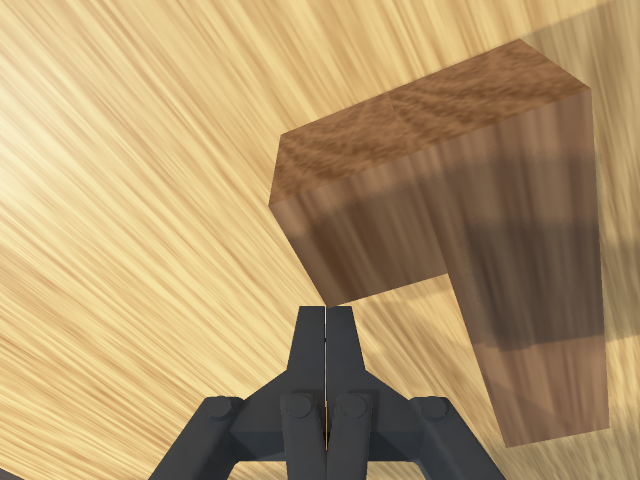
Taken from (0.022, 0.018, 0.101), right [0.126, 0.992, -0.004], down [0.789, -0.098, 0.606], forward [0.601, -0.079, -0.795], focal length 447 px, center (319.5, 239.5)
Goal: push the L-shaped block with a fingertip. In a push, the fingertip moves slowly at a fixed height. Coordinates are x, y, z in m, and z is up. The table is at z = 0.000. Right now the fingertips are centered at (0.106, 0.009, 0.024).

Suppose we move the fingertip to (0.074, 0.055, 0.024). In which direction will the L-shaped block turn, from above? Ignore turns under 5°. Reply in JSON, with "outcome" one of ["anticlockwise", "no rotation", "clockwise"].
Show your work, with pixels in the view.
The push goes from (325, 321) to (536, 193).
In the view, it goes mostly right.
The center of mass is at (483, 264). Projected to the push's height, it's at (493, 287).
The push's line passes above the center of mass.
Pushing right, above the center of mass, turns it clockwise.
Answer: {"outcome": "clockwise"}

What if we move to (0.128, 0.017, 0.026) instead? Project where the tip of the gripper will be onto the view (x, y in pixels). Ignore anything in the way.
(364, 378)
